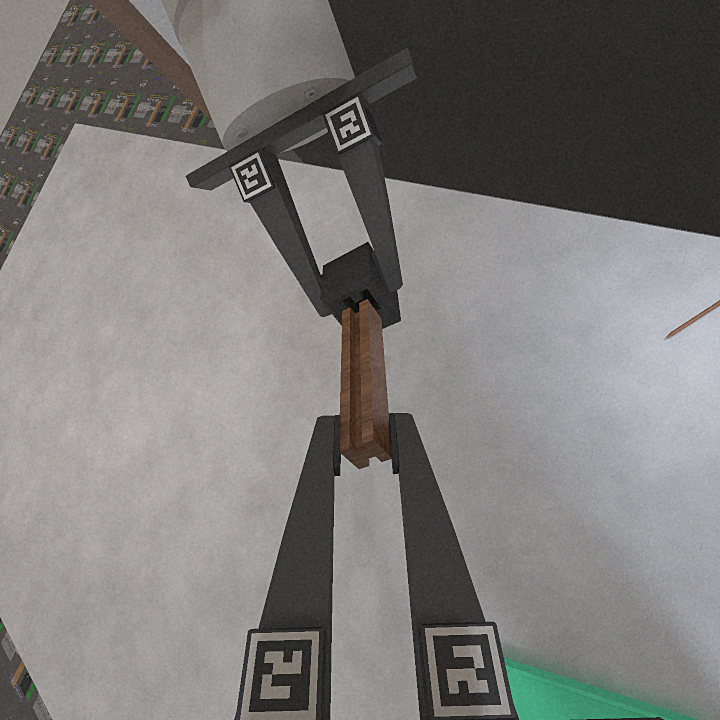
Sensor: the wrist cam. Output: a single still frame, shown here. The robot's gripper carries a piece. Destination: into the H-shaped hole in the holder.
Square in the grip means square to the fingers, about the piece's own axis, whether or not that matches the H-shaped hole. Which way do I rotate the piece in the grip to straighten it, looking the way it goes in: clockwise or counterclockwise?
clockwise
